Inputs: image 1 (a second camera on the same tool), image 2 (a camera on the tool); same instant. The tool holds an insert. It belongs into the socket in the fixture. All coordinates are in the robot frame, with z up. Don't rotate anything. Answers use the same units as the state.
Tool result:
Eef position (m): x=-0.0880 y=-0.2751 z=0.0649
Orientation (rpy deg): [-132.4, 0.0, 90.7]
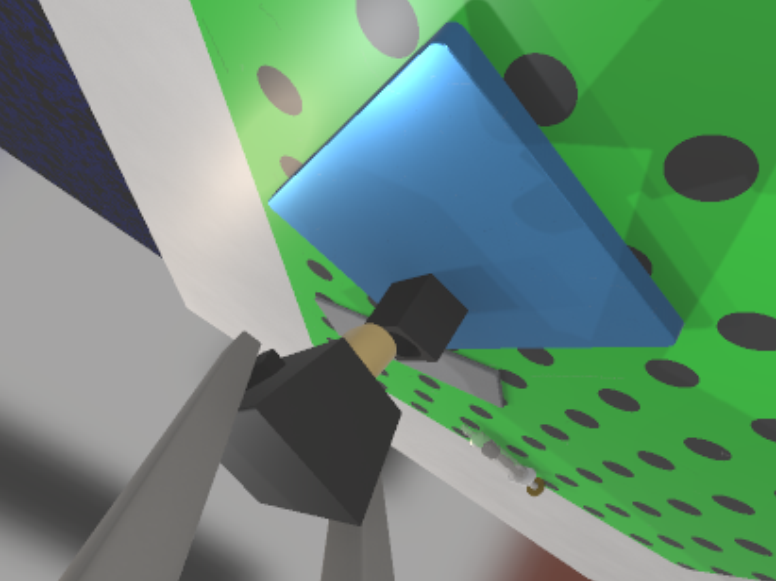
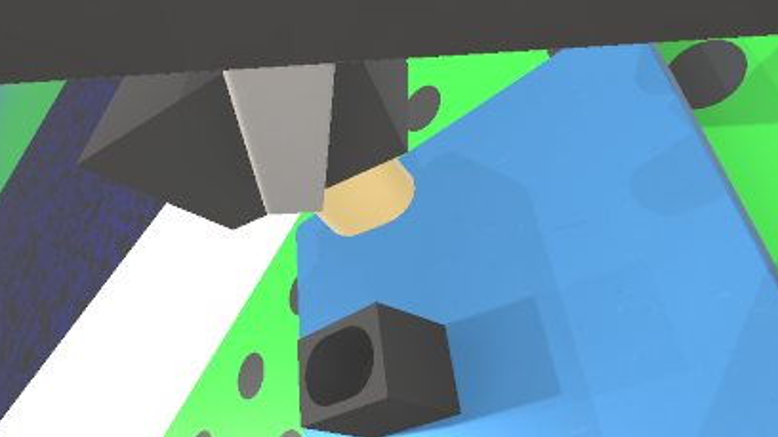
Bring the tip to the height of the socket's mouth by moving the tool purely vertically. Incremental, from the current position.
x=0.0000 y=0.0000 z=-0.0142
